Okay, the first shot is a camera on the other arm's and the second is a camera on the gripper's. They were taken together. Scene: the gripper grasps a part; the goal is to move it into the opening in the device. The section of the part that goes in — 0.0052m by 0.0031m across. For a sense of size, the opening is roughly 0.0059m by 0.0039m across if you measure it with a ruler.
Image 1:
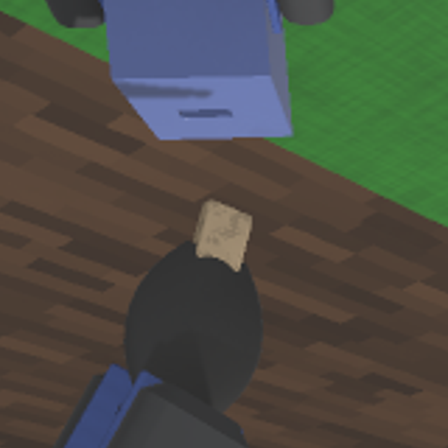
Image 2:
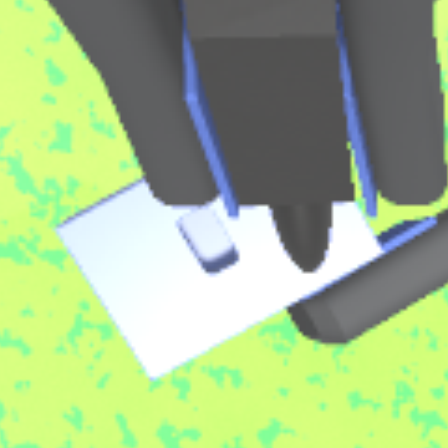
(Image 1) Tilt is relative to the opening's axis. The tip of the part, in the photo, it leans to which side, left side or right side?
right

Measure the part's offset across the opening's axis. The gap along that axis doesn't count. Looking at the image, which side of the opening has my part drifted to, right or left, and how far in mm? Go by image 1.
Right, 1.5 mm

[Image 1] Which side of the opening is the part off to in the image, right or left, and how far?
Right, 1.5 mm

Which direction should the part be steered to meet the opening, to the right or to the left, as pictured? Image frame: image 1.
It should be steered to the left.

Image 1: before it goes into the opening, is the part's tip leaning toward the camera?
no

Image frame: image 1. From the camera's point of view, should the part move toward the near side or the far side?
Toward the far side.
